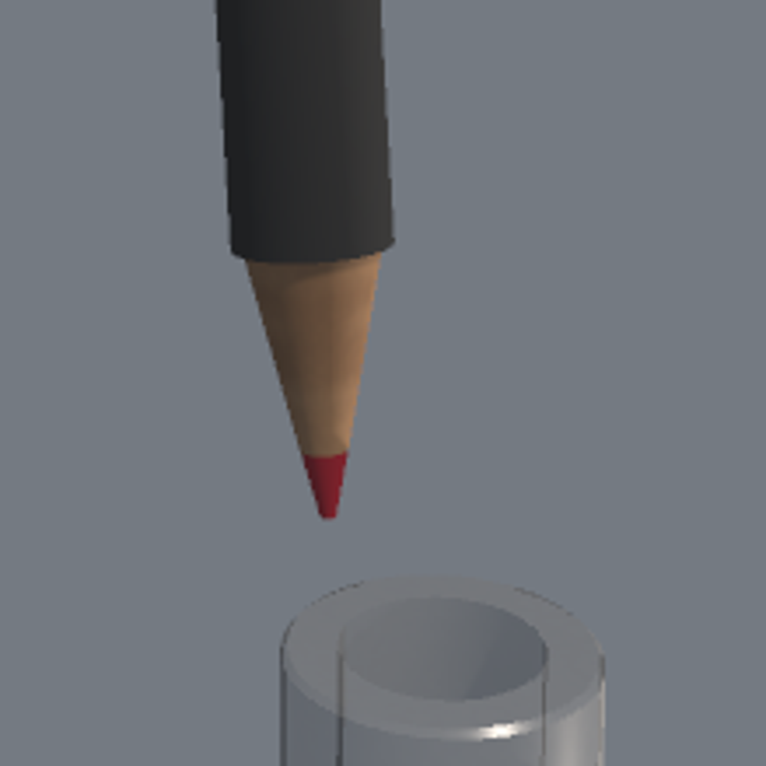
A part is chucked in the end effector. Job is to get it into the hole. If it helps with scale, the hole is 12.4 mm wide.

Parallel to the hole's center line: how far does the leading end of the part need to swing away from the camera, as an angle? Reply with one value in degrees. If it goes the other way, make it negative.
6.5

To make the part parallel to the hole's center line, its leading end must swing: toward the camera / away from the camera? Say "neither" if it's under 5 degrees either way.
away

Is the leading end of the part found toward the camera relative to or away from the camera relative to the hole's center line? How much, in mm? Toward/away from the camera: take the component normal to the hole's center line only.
2.8 mm away

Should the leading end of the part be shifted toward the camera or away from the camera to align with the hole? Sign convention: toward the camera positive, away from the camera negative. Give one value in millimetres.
2.8
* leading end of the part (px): (328, 516)
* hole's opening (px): (442, 646)
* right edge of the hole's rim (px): (547, 650)
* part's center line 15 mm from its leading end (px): (313, 271)
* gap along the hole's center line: 6.6 mm
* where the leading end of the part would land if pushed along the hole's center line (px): (327, 619)
